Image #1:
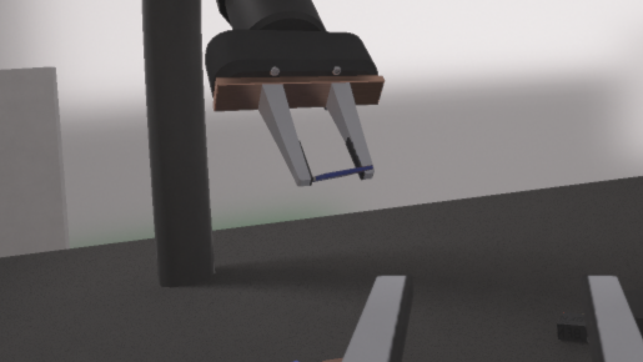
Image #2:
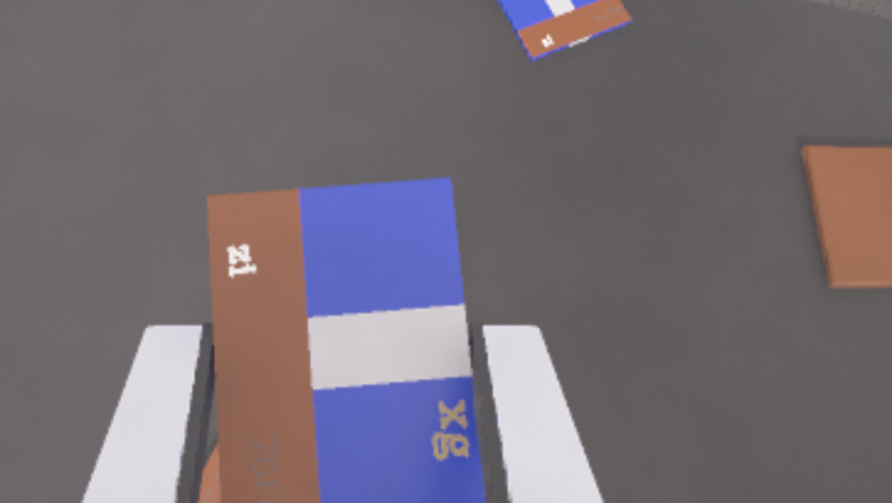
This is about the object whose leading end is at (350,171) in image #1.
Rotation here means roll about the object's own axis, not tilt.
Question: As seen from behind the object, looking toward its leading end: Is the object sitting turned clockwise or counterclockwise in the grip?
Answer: clockwise

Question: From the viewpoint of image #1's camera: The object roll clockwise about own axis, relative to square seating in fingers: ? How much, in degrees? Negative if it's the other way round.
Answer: -4

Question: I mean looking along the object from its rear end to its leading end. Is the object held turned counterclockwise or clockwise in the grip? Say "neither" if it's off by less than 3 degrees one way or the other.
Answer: clockwise

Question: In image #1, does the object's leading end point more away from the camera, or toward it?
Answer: toward

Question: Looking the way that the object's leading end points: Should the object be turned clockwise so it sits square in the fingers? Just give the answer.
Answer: no
